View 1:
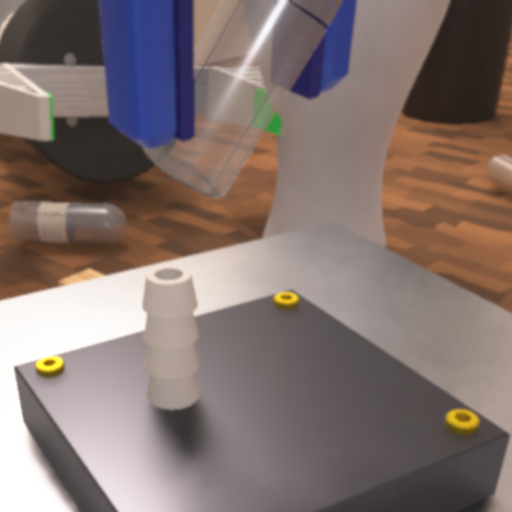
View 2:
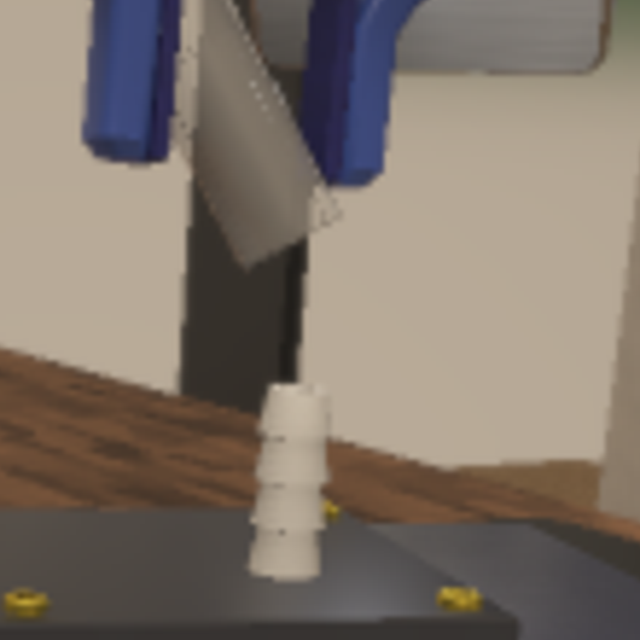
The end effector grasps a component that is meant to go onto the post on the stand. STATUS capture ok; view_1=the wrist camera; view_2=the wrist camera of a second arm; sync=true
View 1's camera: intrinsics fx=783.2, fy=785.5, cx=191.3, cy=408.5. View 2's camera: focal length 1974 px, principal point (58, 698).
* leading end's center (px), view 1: (182, 172)
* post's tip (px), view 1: (168, 274)
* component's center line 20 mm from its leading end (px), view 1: (259, 40)
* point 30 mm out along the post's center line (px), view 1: (161, 72)
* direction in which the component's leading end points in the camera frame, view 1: [-0.52, 0.74, 0.42]
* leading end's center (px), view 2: (292, 242)
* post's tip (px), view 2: (298, 388)
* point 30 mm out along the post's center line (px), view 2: (318, 135)
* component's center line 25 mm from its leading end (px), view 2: (194, 57)
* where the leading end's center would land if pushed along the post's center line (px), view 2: (282, 384)
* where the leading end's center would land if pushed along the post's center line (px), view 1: (185, 282)
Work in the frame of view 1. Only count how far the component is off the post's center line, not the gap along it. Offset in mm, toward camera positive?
3.1 mm
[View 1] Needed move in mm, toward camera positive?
-3.1 mm
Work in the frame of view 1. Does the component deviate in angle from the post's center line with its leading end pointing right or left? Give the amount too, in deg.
left, 32 degrees
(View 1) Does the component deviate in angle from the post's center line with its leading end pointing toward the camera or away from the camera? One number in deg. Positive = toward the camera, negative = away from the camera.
4
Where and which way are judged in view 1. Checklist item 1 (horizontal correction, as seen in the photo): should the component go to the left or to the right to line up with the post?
Left
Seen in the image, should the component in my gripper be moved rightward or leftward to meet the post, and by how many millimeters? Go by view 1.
Leftward, 2.6 mm
